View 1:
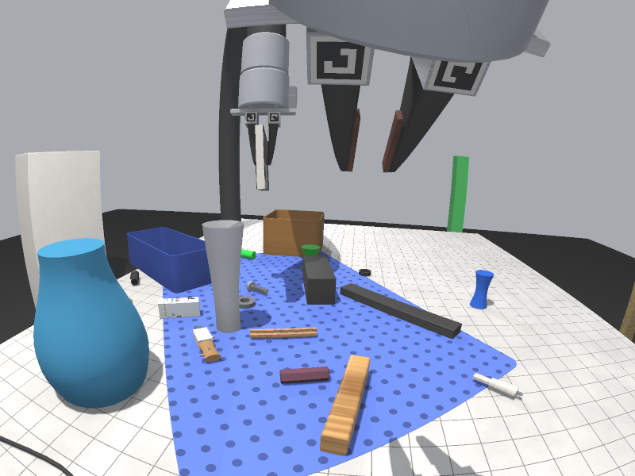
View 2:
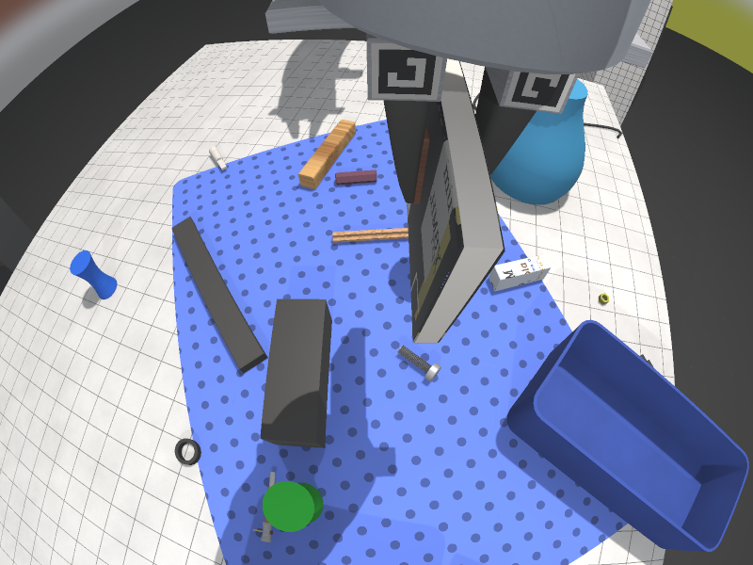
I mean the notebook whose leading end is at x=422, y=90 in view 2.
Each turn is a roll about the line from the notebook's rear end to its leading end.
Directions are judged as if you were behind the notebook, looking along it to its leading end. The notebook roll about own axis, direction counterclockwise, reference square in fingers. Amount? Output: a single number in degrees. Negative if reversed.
-2.5
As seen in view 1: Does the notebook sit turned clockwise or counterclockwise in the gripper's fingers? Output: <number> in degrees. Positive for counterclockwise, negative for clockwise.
2.5
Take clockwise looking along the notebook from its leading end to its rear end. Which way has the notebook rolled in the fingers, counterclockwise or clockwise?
Counterclockwise
